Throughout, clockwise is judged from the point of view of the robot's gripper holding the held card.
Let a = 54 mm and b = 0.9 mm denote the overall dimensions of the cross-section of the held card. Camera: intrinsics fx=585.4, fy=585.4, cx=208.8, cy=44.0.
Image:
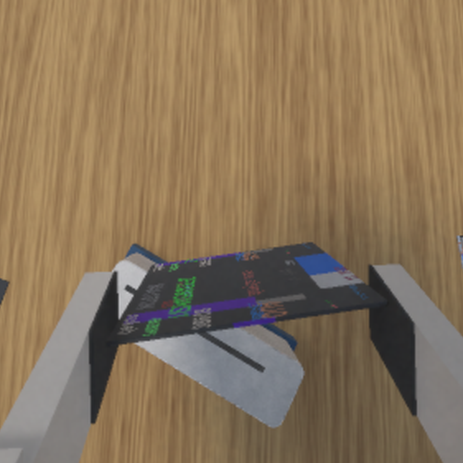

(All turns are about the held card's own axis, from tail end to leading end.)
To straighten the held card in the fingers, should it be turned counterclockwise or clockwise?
Clockwise
